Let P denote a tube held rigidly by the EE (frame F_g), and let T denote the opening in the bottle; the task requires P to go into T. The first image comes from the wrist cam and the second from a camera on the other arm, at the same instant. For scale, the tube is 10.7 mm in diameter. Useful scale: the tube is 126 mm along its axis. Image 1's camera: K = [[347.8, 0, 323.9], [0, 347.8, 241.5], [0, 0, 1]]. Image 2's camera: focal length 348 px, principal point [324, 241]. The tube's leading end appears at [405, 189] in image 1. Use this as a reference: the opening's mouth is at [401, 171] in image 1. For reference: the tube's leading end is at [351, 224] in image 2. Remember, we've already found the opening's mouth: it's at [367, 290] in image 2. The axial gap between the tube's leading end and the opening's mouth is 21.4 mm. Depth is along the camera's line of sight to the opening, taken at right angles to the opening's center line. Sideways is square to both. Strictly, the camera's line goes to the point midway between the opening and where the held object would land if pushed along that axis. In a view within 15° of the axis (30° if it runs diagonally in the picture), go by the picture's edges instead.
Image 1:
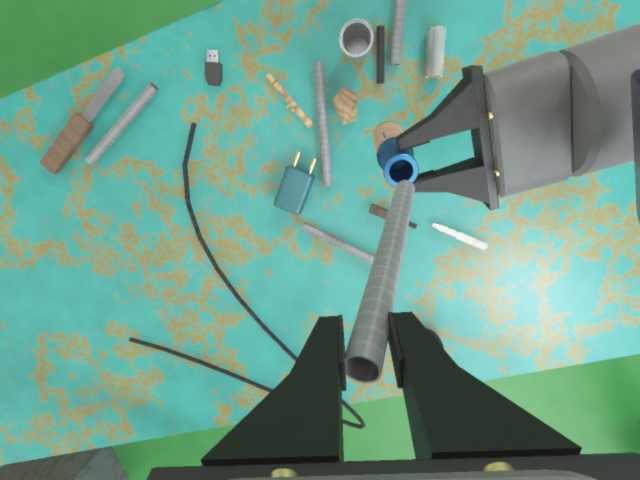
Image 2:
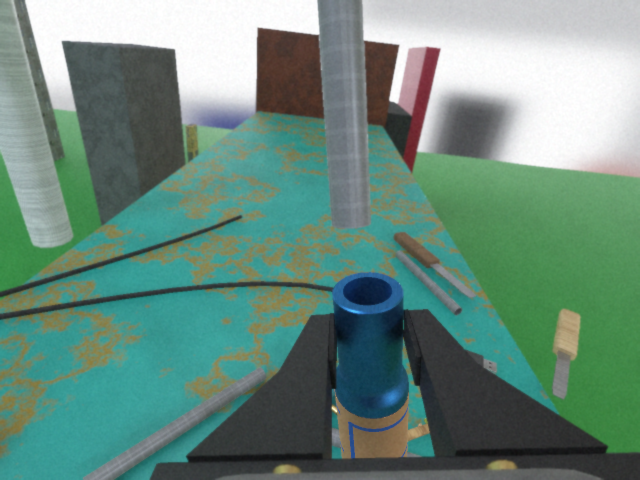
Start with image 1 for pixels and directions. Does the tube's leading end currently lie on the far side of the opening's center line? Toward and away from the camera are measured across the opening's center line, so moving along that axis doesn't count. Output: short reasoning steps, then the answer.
Image 1: tip at [405, 189], opening at [401, 171]
Image 2: tip at [351, 224], opening at [367, 290]
Let g be the gap along the axis, d the offset away from image 1's camera, and s the offset to the right in image 1
s ≈ -1.4 mm
In image 1 it looks 9.9 mm out along the axis: 0.31 g + 0.95 d + 0.01 s = 9.9
In image 2 it looks 18.0 mm out along the axis: 0.82 g - 0.09 d - 0.57 s = 18.0
Solving: g = 21.4 mm, d = 3.5 mm
So: Yes
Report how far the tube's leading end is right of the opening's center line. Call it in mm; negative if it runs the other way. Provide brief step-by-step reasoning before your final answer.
Tip at [405, 189], opening at [401, 171]
Gap along the axis ≈ 21.4 mm
Pushed straight in, it lands at [400, 177]
Its miss has a component of 2.3 px left
Scale that way ≈ 1.69 px/mm
Offset = 2.3 / 1.69 = 1.4 mm
So: -1.4
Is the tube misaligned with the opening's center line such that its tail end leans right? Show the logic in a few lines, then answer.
Tip at [405, 189]
50 mm back along its center line: [394, 232]
If it were straight, that would be at [419, 227]
The difference has a component of 24.4 px left
At about 2.34 px/mm, that's 24.4 / 2.34 = 10.4 mm
Its tail end leans asin(10.4 / 50) = 12° that way, so its tip points right
So: No
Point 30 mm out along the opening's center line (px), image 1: [407, 187]
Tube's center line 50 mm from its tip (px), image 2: [340, 17]
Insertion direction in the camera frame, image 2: [0.09, 0.89, 0.45]
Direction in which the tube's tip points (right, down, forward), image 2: [0.07, 0.97, 0.25]
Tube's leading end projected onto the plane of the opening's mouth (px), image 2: [355, 289]
